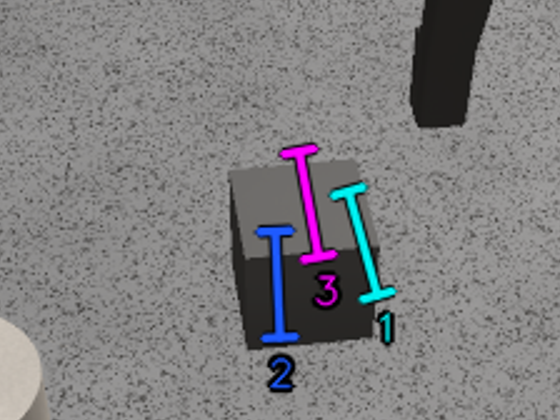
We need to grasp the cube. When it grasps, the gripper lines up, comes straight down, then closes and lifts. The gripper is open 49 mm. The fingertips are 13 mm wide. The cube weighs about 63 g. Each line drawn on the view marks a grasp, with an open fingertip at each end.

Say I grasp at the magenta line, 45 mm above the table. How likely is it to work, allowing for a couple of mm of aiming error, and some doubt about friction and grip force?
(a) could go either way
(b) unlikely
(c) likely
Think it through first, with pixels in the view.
Open fingertips: (299, 151) and (318, 256)
Way in: clear.
Between the pads: nothing. They close 3 mm short of it.
Answer: b
